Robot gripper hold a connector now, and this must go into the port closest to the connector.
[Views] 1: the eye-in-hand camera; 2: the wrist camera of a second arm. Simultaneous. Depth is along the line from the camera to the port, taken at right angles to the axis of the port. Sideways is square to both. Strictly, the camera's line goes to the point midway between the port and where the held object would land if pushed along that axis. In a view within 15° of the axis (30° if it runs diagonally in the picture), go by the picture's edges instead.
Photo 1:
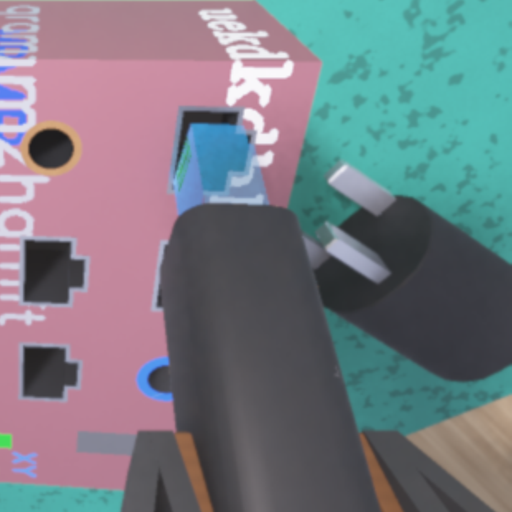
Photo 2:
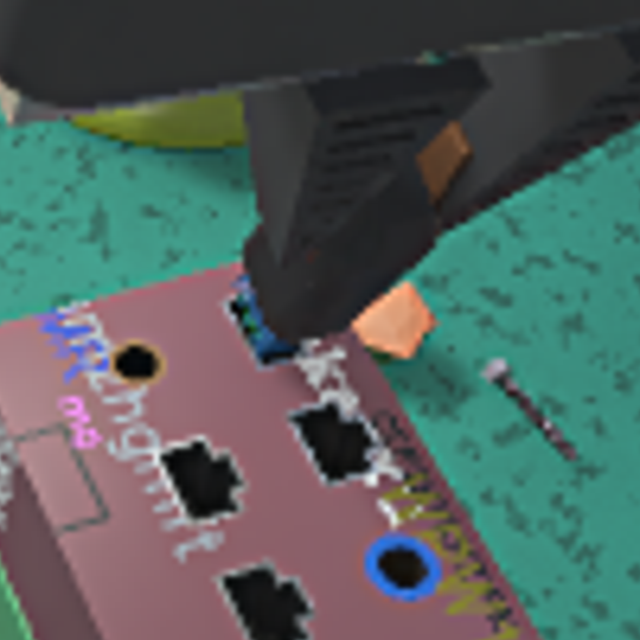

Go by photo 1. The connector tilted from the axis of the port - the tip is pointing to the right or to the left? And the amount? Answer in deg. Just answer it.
right, 10°
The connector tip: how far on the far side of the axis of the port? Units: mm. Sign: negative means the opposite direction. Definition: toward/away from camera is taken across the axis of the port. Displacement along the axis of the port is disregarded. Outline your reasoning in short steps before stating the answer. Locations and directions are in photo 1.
Photo 1: tip at (206, 154), port at (204, 152)
Photo 2: tip at (264, 316), port at (266, 328)
Let g be the gap along the axis, d the offset away from photo 1's camera, and s the offset to the right in photo 1
s ≈ 0.2 mm
In photo 1 it looks 0.3 mm out along the axis: 0.49 g + 0.87 d = 0.3
In photo 2 it looks 1.7 mm out along the axis: 0.63 g - 0.33 d + 0.71 s = 1.7
Solving: g = 2.0 mm, d = -0.8 mm
Answer: -0.8
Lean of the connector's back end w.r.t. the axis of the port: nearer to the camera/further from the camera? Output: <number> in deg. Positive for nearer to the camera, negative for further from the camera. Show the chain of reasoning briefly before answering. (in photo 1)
Tip at (206, 154)
30 mm back along its center line: (245, 362)
If it were straight, that would be at (270, 296)
The difference has a component of 69.4 px further from the camera
At about 7.6 px/mm, that's 69.4 / 7.6 = 9.1 mm
Its back end leans asin(9.1 / 30) = 18° that way, so its tip points nearer to the camera
Answer: -18
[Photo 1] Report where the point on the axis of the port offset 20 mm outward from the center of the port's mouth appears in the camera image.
(240, 232)
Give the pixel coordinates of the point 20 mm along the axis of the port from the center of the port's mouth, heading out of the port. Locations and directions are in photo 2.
(288, 243)
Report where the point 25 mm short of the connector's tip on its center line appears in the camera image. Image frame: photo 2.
(318, 260)
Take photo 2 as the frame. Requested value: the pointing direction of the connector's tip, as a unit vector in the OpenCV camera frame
[-0.12, 0.34, 0.93]
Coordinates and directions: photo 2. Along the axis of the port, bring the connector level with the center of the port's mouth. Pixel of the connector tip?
(262, 324)
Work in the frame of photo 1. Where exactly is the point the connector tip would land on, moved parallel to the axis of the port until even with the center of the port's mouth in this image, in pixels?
(203, 147)
